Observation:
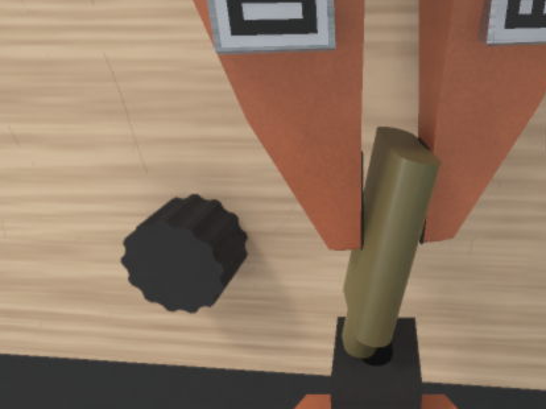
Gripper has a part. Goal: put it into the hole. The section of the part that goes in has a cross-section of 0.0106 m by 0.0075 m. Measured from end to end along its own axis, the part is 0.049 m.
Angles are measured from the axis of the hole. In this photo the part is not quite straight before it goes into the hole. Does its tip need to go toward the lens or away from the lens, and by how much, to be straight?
Away from the lens, 5°

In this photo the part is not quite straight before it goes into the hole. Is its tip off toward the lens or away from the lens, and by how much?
Toward the lens, 5°

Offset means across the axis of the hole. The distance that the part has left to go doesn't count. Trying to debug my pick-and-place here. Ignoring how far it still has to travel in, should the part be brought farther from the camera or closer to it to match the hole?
Closer

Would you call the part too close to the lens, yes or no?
No

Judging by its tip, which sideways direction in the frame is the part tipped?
Left

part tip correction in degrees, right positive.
12

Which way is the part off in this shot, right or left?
It's off to the left.

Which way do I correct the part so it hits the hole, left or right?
right

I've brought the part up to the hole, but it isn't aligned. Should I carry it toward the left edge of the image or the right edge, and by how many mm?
The right edge, 4.3 mm

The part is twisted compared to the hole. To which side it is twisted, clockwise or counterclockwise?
Counterclockwise

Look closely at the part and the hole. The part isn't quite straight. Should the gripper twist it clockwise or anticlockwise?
clockwise
